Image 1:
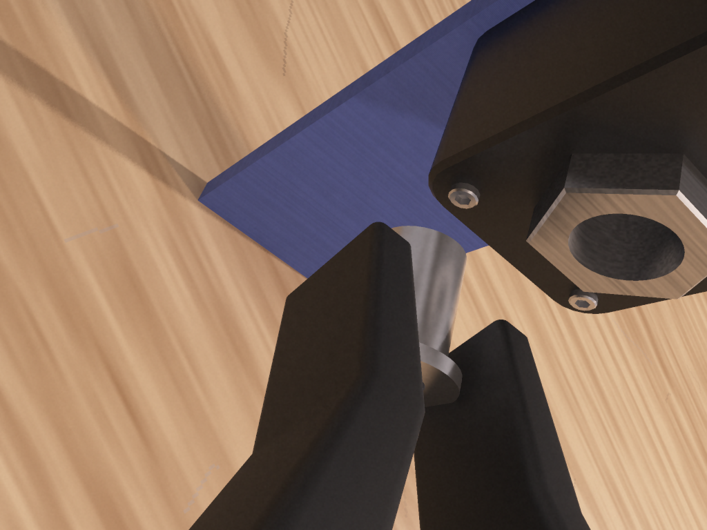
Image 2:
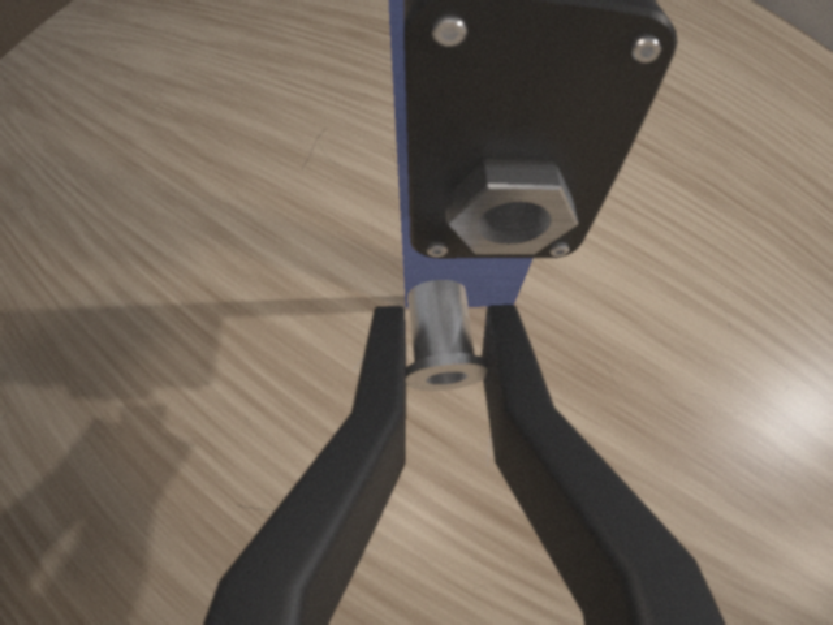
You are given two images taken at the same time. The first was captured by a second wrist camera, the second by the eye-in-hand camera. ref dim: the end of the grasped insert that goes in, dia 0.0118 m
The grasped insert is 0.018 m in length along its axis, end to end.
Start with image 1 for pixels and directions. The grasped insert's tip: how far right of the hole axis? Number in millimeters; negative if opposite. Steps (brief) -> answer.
Tip at [421, 252], hole at [624, 248]
Gap along the axis ≈ 2.8 mm
Pushed straight in, it lands at [426, 235]
Its miss has a component of 194.4 px left
Scale that way ≈ 8.28 px/mm
Offset = 194.4 / 8.28 = 23.5 mm
Answer: -23.5
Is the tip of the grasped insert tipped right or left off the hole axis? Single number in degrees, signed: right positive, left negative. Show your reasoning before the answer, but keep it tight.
Tip at [421, 252]
10 mm back along its center line: [405, 320]
If it were straight, that would be at [399, 318]
The difference has a component of 6.4 px right
At about 8.17 px/mm, that's 6.4 / 8.17 = 0.8 mm
Its tail end leans asin(0.8 / 10) = 5° that way, so its tip points left
Answer: -5
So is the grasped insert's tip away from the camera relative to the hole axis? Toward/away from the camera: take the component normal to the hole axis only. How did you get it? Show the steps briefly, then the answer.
Image 1: tip at [421, 252], hole at [624, 248]
Image 2: tip at [436, 294], hole at [514, 224]
Let g be the gap along the axis, d the offset away from image 1's camera, and s the offset to the right in image 1
s ≈ -23.5 mm
In image 1 it looks 4.1 mm out along the axis: 0.8 g + 0.59 d + 0.09 s = 4.1
In image 2 it looks -17.5 mm across the axis (right is positive): 0.47 d + 0.88 s = -17.5
Solving: g = 2.8 mm, d = 6.8 mm
Answer: yes
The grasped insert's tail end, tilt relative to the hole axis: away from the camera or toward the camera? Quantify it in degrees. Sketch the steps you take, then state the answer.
If it were straight, the grasped insert would be seen about 57° from end-on
It's seen about 58° from end-on
Its tail end leans 58 - 57 = 1° away from the camera, so its tip points toward the camera
Answer: away, 1°
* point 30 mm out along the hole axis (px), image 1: [583, 496]
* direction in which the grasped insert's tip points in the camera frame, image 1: [0.24, -0.84, 0.49]
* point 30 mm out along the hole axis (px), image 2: [534, 398]
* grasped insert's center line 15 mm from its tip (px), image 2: [445, 363]
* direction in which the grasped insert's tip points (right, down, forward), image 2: [-0.08, -0.89, 0.46]
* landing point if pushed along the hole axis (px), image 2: [436, 282]
